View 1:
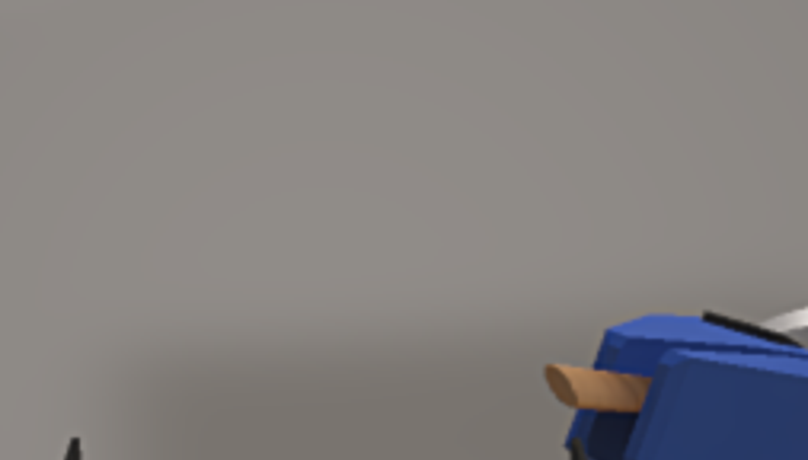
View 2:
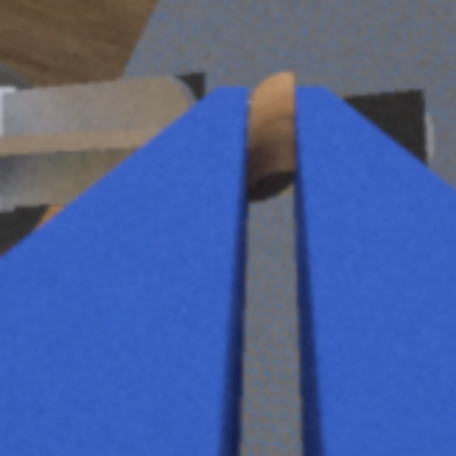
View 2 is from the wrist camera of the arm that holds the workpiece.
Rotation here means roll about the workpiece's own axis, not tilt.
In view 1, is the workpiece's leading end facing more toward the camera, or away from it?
toward
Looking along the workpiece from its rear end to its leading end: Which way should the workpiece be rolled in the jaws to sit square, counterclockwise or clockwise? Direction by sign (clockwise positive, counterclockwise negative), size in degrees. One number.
32
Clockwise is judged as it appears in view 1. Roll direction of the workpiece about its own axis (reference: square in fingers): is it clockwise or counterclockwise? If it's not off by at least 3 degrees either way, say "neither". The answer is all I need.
clockwise
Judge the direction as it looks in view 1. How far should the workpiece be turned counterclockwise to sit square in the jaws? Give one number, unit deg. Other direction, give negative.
32
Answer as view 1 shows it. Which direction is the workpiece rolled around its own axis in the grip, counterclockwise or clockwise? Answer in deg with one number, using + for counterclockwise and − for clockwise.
-32
